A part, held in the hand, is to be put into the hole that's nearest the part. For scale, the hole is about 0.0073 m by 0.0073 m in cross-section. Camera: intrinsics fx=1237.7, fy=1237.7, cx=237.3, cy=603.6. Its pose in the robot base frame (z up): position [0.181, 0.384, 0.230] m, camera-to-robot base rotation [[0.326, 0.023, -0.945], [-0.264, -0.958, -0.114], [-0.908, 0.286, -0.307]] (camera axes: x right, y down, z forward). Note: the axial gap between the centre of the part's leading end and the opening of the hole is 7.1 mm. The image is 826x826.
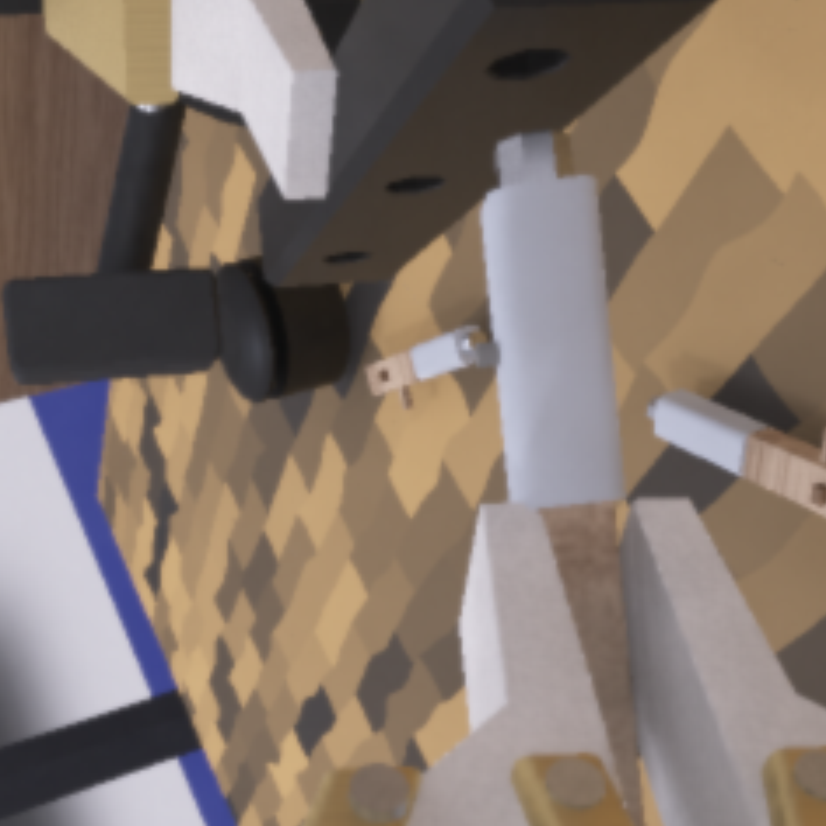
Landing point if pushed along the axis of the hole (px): (525, 69)
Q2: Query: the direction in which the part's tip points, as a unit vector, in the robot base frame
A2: [-0.01, 0.99, -0.17]
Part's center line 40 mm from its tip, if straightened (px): (561, 541)
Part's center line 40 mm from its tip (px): (569, 540)
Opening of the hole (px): (527, 65)
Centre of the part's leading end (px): (531, 141)
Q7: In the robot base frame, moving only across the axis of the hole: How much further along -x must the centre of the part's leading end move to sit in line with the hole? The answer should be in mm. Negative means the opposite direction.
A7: -1
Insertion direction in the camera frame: [-0.09, -0.99, -0.06]
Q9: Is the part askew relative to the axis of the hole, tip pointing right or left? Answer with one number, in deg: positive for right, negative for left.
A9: -1
